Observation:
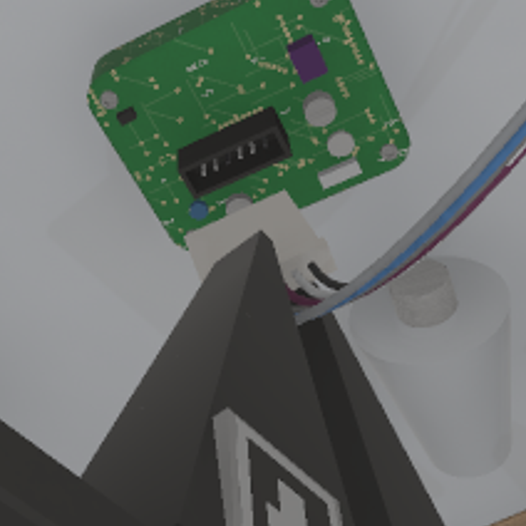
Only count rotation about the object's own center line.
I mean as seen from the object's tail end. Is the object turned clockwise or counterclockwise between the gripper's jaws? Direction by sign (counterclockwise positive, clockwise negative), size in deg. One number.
-20
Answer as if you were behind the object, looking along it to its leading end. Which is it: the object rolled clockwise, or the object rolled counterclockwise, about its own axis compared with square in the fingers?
Clockwise
